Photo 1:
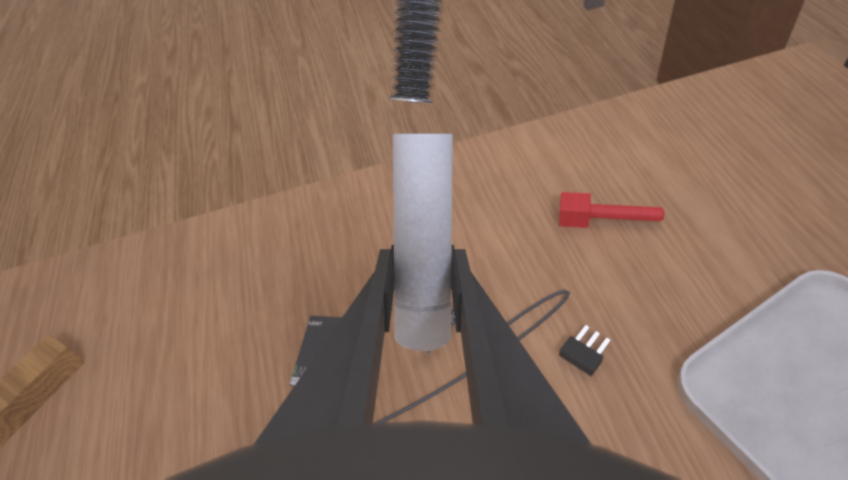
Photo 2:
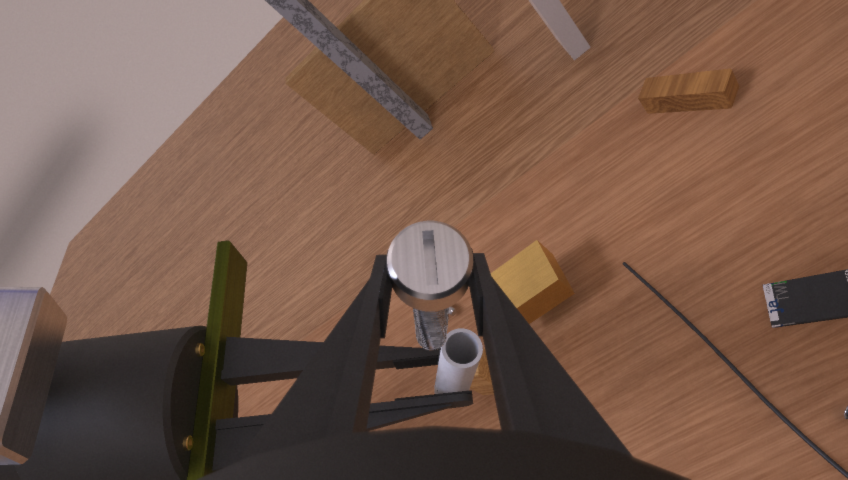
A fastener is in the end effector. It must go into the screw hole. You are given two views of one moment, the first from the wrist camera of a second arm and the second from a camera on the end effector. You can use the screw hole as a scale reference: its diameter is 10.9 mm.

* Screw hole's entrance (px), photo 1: (422, 133)
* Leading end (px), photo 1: (411, 102)
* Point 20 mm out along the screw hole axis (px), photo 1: (422, 41)
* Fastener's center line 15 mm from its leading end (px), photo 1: (417, 25)
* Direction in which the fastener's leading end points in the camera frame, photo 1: [-0.09, 0.97, 0.24]
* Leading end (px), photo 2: (431, 335)
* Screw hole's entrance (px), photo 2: (462, 347)
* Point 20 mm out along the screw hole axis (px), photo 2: (468, 324)
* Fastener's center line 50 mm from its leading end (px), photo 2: (430, 278)
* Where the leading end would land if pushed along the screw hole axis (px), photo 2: (430, 342)
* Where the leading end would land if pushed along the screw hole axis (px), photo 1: (411, 133)
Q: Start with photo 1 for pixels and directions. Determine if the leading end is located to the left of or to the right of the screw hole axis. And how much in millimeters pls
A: Left, 2.5 mm
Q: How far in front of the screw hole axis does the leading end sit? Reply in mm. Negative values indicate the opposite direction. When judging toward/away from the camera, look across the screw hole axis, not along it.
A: 10.1
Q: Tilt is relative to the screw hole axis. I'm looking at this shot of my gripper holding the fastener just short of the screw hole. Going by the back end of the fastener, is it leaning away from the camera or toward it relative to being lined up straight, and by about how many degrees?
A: Toward the camera, 3.3°
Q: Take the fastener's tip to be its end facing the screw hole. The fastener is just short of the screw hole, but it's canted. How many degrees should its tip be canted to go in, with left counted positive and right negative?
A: -5.1°
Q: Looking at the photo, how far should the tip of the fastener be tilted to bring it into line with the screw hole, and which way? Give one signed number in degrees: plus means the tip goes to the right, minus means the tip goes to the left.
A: 5.1°
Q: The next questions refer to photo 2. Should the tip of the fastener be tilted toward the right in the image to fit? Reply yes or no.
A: no
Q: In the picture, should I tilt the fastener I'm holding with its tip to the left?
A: Yes
